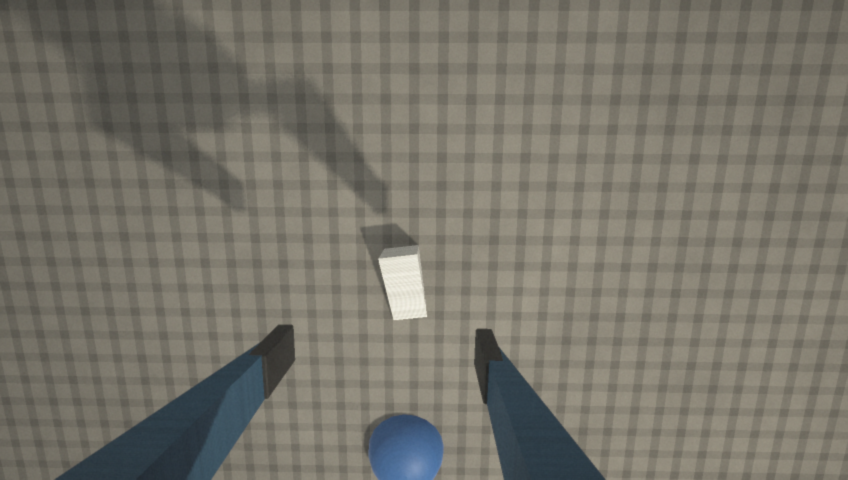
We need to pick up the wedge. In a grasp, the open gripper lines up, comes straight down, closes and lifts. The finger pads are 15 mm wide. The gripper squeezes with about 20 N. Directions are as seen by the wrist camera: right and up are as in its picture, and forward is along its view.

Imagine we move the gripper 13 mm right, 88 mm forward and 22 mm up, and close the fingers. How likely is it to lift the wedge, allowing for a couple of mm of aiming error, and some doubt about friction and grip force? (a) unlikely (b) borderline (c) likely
c

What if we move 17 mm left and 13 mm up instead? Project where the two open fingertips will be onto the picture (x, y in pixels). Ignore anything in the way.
(256, 314) and (435, 318)

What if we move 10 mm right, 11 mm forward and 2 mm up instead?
(324, 332) and (492, 335)
